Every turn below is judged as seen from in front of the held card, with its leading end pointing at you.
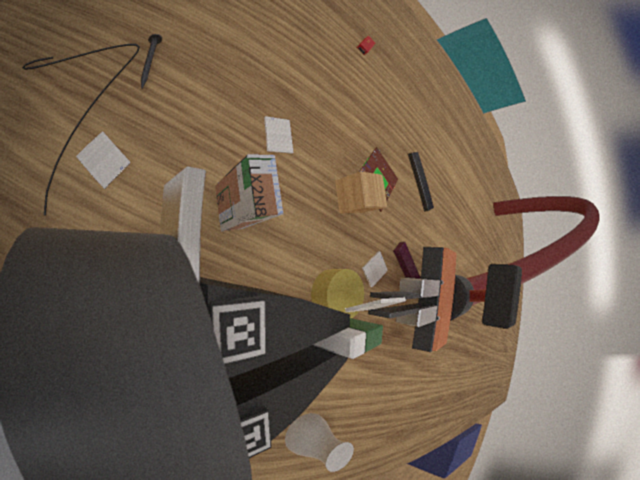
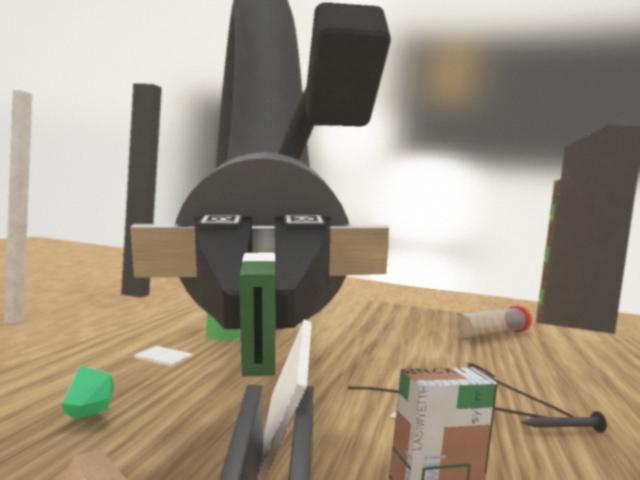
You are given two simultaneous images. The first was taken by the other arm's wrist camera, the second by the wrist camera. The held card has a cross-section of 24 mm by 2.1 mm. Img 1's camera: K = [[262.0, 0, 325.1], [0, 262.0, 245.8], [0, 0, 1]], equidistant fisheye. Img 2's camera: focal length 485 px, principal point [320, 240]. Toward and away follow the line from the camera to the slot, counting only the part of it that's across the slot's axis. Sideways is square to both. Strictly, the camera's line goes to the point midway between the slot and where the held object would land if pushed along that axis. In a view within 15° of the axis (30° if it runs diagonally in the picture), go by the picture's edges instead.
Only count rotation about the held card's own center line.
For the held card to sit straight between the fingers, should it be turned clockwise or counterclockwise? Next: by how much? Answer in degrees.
21 deg clockwise

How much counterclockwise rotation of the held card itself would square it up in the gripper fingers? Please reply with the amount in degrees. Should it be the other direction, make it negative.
-21

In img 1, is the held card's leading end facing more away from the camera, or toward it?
Toward
